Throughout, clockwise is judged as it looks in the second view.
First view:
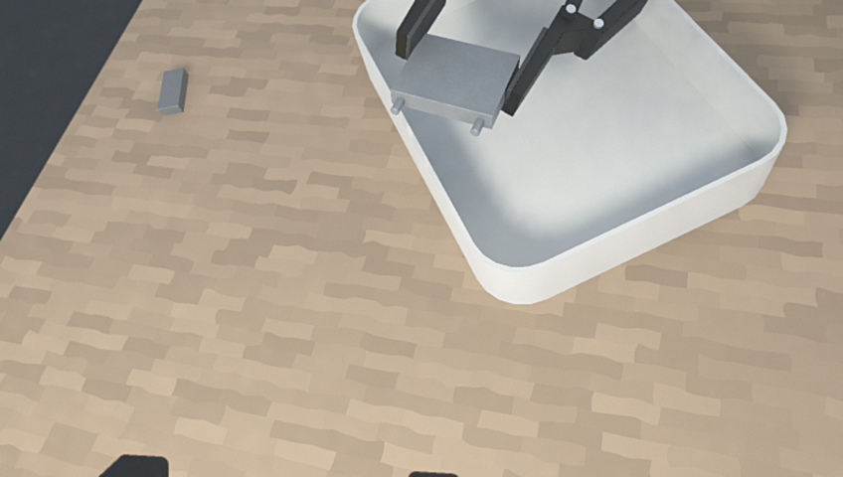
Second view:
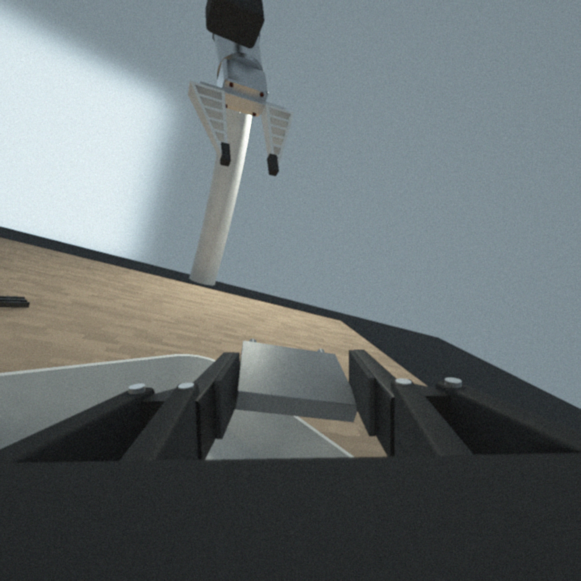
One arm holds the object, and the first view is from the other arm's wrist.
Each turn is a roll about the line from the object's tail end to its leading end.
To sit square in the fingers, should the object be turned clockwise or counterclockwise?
Counterclockwise
